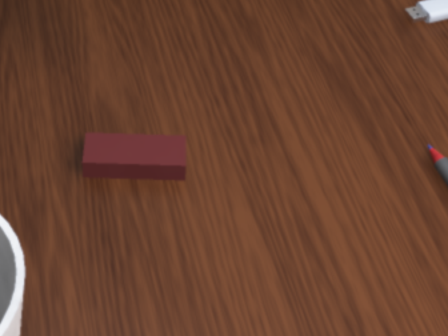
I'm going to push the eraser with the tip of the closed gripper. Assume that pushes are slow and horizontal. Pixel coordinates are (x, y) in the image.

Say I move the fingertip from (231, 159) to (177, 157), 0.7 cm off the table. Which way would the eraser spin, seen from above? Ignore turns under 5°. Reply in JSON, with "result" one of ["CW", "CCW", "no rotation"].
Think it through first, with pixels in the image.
In the image, it goes mostly left.
The center of mass is at (135, 156).
The push's line passes through the center of mass.
Pushing left, through the center of mass, slides it with almost no turn.
Answer: {"result": "no rotation"}
